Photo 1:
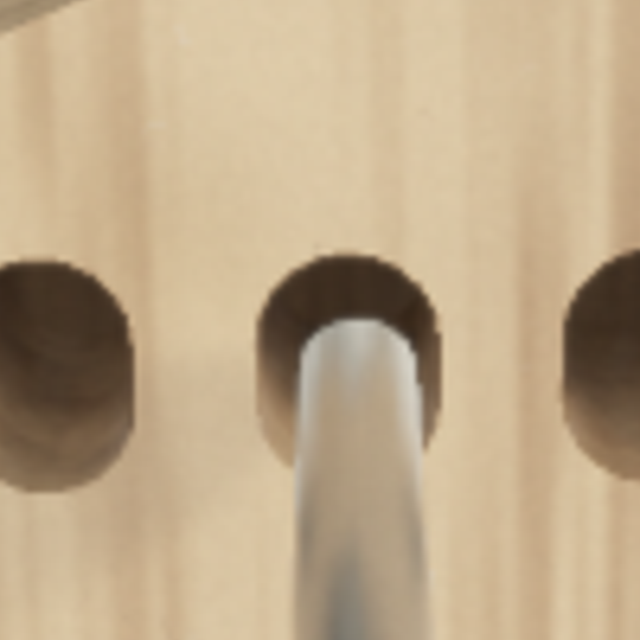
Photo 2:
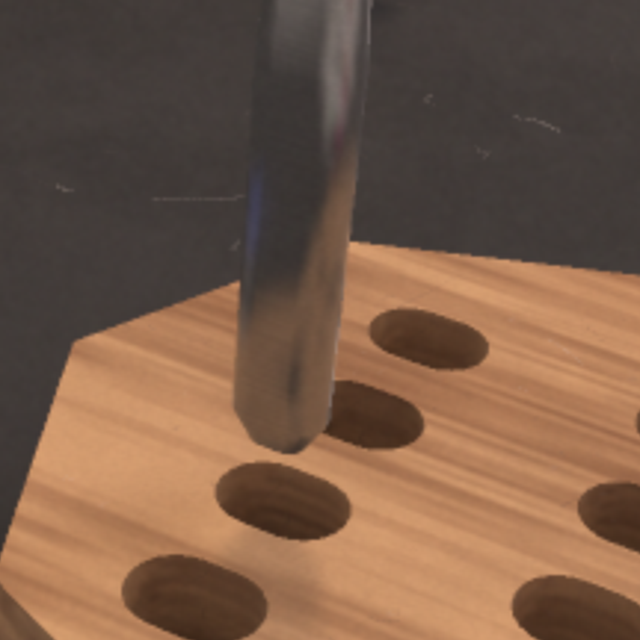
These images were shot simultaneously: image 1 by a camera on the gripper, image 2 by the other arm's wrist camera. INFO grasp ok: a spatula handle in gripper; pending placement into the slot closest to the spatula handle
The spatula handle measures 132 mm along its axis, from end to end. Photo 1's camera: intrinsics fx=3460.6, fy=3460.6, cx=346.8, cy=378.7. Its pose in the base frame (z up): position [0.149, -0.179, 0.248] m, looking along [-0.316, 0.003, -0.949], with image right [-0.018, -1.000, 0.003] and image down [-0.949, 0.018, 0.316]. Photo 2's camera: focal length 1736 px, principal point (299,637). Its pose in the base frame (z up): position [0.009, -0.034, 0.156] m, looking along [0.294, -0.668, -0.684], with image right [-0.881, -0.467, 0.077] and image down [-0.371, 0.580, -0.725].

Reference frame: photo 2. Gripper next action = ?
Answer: It's lined up and straight, so push it straight in.
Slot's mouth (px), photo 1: (347,372)
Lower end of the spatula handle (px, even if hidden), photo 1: (357,386)
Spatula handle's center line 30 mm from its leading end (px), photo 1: (360,556)
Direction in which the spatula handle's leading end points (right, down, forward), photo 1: [0.00, -0.32, 0.95]
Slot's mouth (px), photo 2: (283,500)
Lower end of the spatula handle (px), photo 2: (278,438)
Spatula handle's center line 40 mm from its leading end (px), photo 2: (306,116)
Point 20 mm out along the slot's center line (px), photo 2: (295,358)
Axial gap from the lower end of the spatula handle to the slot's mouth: 7.9 mm
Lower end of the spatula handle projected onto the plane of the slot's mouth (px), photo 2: (273,492)
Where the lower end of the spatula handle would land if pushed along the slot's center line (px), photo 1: (357,348)
